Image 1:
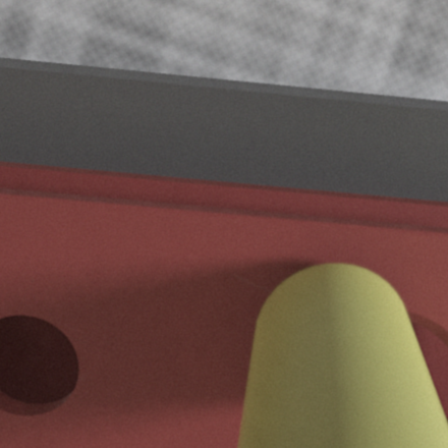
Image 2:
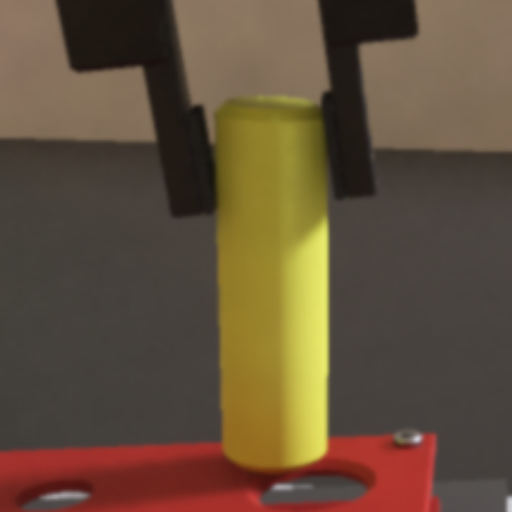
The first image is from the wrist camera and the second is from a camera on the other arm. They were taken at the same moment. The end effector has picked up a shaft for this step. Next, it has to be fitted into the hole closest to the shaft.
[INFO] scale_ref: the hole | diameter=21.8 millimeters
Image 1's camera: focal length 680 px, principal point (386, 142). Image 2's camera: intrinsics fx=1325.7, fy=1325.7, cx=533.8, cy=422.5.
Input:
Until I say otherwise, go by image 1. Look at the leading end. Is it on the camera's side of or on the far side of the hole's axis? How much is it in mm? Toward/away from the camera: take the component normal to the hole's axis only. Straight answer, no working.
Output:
camera's side, 10.6 mm
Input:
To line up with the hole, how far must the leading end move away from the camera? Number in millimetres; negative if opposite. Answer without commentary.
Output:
10.6
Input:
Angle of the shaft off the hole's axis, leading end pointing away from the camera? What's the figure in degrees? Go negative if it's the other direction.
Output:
0
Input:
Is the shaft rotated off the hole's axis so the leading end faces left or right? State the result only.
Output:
left
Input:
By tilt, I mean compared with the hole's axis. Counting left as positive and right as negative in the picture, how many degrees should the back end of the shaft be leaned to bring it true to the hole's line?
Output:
5°
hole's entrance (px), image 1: (386, 394)
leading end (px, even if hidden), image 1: (332, 330)
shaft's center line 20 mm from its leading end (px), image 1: (340, 410)
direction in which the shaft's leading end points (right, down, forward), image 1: [-0.12, -0.17, 0.98]
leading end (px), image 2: (275, 456)
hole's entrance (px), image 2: (312, 483)
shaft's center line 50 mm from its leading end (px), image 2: (272, 216)
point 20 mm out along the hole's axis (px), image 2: (302, 389)
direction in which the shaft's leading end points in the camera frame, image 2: [-0.06, 0.93, 0.36]
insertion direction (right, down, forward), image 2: [0.03, 0.93, 0.37]
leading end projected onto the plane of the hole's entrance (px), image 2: (276, 465)
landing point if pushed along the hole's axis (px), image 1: (333, 324)
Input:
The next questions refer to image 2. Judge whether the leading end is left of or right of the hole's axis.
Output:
left
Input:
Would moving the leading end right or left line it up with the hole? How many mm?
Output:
right, 6.7 mm
